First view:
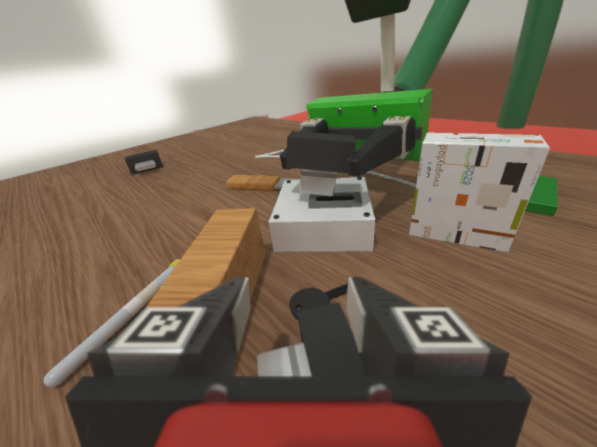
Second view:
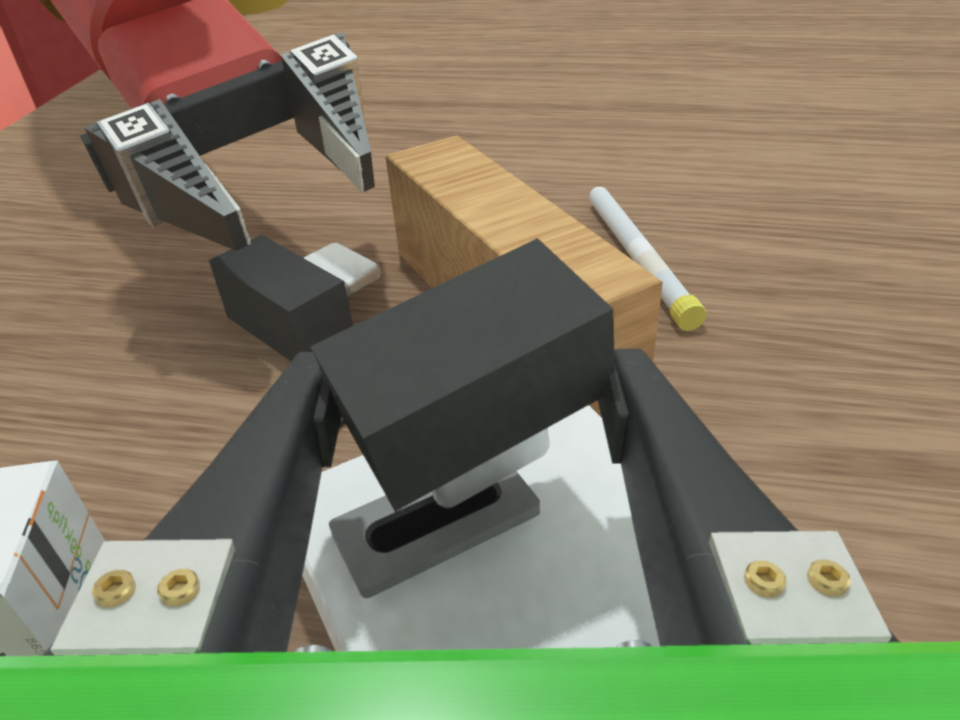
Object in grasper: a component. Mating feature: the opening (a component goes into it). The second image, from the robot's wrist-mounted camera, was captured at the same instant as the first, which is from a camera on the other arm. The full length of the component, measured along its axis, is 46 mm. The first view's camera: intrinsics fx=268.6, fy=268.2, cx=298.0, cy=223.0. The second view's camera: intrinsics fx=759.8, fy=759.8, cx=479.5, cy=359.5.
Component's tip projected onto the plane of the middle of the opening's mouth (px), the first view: [317, 198]

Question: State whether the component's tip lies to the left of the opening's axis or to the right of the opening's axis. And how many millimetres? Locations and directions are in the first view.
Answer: 14.7 mm left

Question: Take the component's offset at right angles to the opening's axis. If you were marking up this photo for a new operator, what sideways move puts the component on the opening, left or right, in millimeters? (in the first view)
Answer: Right, 14.7 mm

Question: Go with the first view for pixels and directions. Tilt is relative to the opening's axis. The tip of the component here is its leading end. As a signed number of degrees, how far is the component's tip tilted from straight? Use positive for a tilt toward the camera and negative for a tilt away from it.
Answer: +4°

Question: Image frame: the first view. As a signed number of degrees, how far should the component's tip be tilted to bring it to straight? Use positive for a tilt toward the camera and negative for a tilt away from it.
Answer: -4°

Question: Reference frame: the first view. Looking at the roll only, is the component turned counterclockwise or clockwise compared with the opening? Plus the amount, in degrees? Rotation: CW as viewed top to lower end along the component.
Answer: 1° clockwise

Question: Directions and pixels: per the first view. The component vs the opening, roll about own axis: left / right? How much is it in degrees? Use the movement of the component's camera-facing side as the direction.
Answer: 1° left

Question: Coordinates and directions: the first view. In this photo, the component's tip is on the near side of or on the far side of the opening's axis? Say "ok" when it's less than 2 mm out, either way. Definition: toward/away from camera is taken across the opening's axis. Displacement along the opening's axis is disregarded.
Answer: ok

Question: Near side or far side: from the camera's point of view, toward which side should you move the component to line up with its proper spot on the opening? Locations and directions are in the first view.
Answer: Near side
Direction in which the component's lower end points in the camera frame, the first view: [-0.06, 0.87, 0.48]
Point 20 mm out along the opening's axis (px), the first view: [334, 175]
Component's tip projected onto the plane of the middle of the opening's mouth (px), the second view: [493, 486]
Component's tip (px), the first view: [316, 193]
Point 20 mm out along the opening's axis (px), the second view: [426, 449]
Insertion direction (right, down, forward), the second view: [0.05, 0.77, 0.64]
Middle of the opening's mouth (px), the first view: [334, 198]
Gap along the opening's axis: 5.0 mm
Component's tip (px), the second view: [493, 472]
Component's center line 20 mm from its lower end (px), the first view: [318, 169]

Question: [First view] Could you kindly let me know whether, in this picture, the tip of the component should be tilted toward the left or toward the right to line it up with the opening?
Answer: The tip should be tilted toward the right.

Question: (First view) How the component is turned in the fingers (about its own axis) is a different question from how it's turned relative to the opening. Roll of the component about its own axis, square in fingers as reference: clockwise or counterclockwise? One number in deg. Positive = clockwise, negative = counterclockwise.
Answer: -28
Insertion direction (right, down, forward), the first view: [0.10, 0.84, 0.53]
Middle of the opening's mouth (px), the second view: [434, 512]
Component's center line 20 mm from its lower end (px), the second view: [480, 416]
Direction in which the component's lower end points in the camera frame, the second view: [0.14, 0.67, 0.73]

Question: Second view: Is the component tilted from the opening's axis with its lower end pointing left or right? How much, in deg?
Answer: 6° right

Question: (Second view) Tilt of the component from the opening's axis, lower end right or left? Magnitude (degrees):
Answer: 6° right

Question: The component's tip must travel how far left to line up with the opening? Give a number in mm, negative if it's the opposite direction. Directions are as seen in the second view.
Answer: +13.7
